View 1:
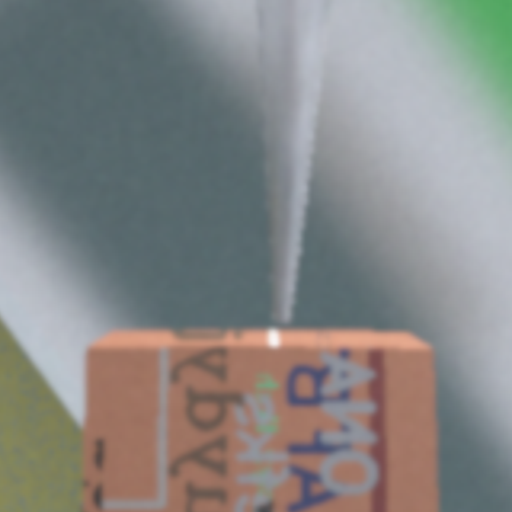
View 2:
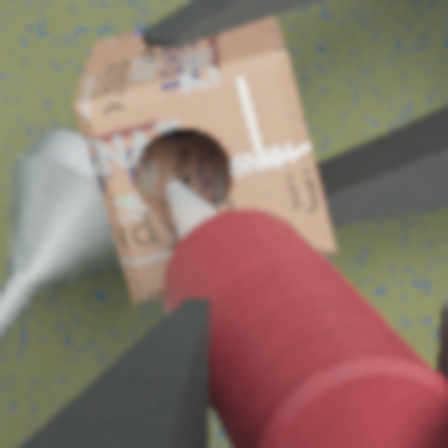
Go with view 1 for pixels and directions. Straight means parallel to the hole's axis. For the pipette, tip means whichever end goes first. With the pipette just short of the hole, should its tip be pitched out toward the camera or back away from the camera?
Out toward the camera
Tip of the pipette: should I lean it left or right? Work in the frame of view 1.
Right.
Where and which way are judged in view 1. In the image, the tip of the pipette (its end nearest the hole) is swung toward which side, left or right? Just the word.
left
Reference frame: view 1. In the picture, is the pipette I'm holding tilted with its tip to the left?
Yes
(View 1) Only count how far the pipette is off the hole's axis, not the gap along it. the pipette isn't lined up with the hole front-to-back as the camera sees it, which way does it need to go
forward, toward the camera
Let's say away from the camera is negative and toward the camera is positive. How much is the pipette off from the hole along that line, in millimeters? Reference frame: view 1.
-1.6 mm
